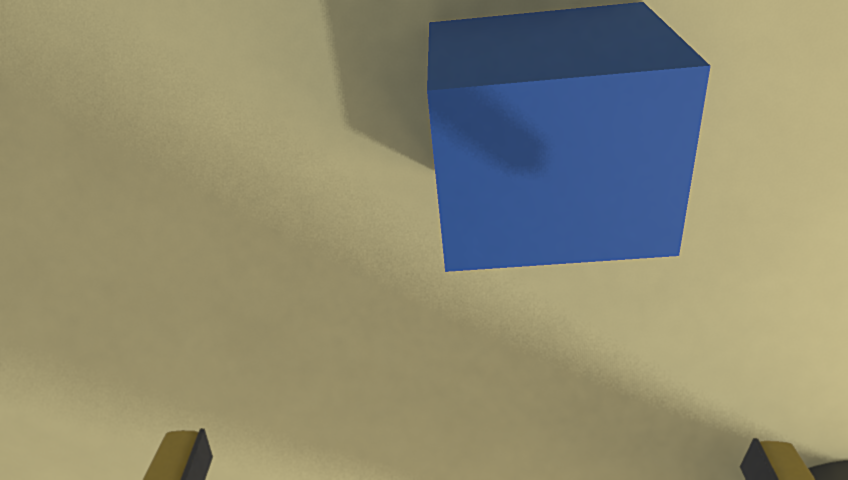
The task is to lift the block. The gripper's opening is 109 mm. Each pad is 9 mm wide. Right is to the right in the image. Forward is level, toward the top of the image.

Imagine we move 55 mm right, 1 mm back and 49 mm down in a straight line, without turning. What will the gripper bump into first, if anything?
Nothing
